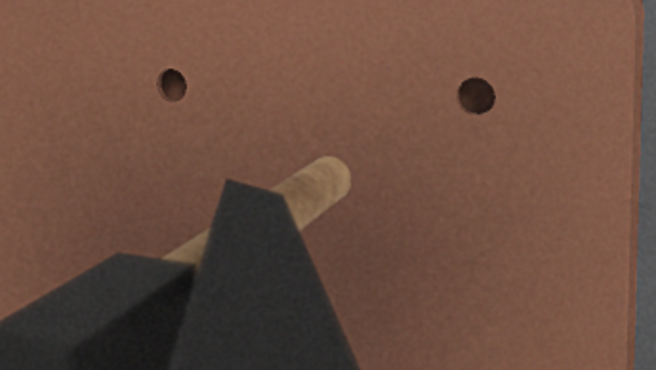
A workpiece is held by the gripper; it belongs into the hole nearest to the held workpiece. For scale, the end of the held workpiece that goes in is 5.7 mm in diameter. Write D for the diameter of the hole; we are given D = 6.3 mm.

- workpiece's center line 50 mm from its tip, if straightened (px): (127, 321)
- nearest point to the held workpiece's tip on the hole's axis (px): (403, 153)
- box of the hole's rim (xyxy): [456, 77, 495, 115]

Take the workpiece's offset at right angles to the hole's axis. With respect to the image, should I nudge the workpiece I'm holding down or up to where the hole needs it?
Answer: up

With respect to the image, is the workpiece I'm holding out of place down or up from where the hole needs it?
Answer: down
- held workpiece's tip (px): (329, 178)
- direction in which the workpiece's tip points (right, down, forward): [0.43, -0.17, 0.89]
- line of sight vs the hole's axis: 16°
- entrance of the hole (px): (475, 96)

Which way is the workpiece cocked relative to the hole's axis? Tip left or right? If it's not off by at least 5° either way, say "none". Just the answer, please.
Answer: none
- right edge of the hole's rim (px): (495, 98)
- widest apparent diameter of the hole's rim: 40 px
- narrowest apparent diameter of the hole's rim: 38 px
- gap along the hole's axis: 42 mm

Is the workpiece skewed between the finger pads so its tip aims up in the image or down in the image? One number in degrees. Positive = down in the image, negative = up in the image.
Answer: 0
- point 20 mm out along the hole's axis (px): (445, 120)
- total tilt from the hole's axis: 0°
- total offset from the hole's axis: 10 mm
